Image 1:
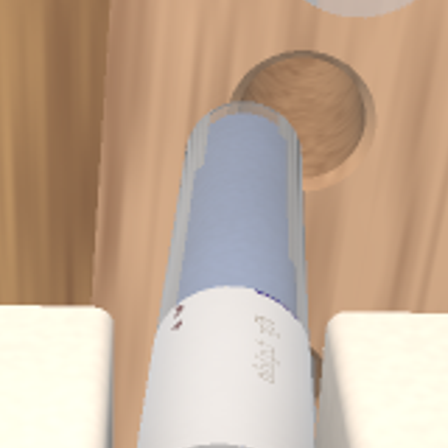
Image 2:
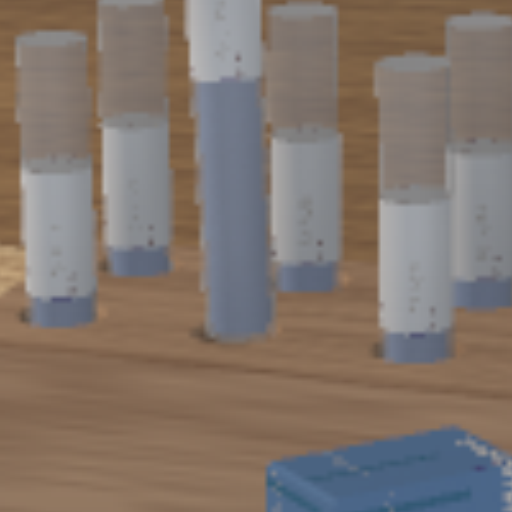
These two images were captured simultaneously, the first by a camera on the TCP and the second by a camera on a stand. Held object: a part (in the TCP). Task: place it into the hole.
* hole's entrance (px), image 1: [301, 123]
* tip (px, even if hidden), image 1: [243, 153]
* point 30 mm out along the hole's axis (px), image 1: [296, 290]
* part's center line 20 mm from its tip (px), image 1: [237, 250]
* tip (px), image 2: [241, 333]
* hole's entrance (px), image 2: [236, 331]
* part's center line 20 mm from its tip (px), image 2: [233, 192]
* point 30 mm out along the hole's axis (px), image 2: [230, 121]
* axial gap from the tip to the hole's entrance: 1 mm
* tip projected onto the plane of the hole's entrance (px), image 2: [242, 342]
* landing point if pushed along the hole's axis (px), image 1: [244, 147]
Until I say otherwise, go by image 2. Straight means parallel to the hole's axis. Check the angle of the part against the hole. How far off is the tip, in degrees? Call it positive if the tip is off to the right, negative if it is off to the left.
+2°
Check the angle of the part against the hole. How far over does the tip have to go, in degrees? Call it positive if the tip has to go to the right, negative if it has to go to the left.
-2°
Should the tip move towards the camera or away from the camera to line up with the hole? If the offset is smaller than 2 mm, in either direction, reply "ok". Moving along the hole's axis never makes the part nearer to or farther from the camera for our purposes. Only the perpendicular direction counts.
away
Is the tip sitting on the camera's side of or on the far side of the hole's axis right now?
camera's side
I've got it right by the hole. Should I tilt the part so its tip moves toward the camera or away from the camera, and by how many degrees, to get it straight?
Tip away from the camera, 2°
